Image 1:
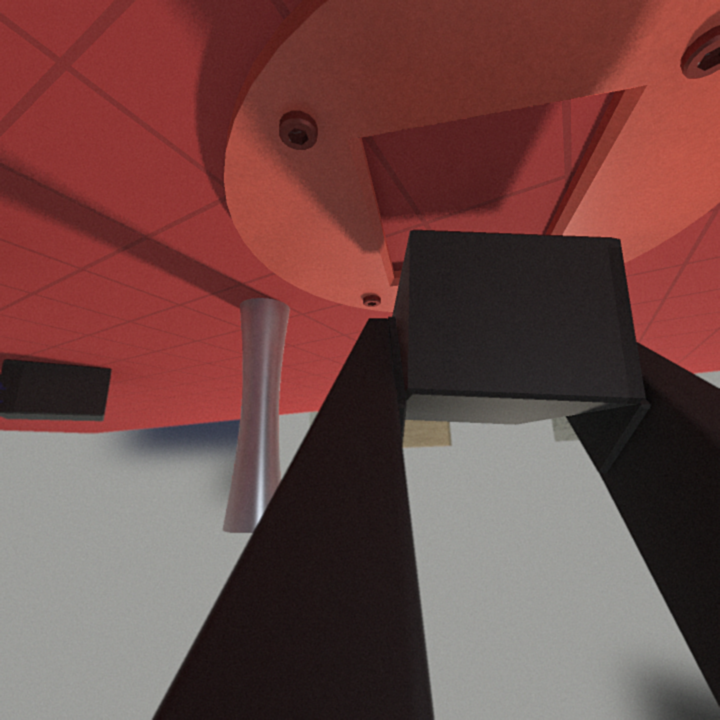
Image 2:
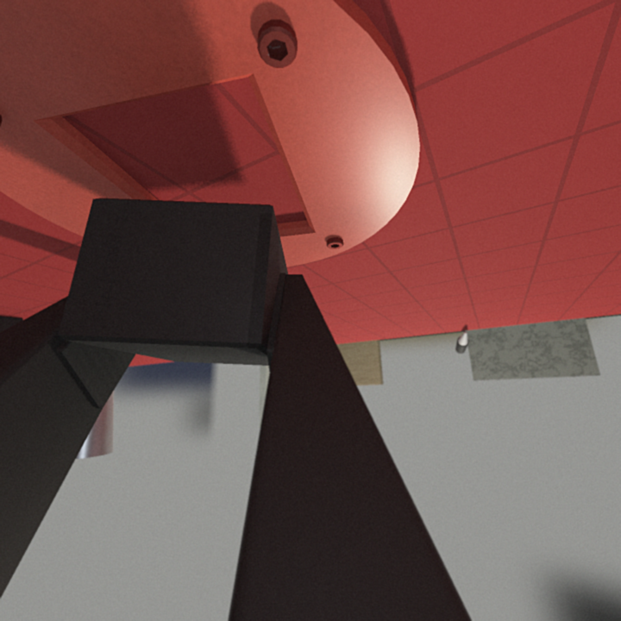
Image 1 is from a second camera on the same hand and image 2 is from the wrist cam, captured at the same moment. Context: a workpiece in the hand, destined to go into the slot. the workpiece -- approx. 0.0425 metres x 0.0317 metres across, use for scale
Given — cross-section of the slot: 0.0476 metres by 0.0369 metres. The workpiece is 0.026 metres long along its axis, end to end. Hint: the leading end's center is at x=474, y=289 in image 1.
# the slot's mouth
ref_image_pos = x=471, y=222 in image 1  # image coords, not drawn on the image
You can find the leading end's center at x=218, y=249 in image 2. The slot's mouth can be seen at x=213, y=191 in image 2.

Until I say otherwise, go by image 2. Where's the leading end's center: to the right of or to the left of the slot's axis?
right
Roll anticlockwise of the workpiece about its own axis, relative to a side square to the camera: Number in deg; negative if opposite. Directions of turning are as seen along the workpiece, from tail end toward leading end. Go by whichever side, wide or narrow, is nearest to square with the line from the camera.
19
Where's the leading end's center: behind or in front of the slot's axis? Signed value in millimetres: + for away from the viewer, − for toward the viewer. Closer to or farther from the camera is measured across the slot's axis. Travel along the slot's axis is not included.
4.5
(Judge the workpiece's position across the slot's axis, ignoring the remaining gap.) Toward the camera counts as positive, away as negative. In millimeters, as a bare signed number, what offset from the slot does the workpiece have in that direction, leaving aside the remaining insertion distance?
-4.5
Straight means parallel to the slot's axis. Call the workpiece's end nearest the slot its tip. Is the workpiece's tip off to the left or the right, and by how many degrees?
The right, 4°
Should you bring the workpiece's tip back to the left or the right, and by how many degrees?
The left, 4°
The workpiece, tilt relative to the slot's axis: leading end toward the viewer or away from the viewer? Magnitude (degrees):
toward, 2°
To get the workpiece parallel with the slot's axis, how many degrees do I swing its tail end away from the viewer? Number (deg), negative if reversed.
-2
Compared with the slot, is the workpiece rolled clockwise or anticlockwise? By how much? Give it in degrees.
clockwise, 11°
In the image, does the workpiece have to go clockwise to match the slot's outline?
No.
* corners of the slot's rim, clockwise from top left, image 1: x=359, y=146, x=628, y=97, x=537, y=267, x=394, y=283
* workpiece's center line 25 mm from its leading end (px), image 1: x=478, y=411
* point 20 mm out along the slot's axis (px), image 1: x=483, y=314
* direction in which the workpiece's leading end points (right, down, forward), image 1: [0.04, -0.96, 0.26]
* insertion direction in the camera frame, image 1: [-0.03, -0.96, 0.28]
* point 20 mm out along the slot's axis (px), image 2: x=207, y=270
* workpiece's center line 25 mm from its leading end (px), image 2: x=204, y=354
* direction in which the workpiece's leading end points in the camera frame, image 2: [0.04, -0.96, 0.26]
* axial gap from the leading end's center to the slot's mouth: 12.6 mm
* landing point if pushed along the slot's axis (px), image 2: x=221, y=203
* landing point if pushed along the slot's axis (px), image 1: x=467, y=236
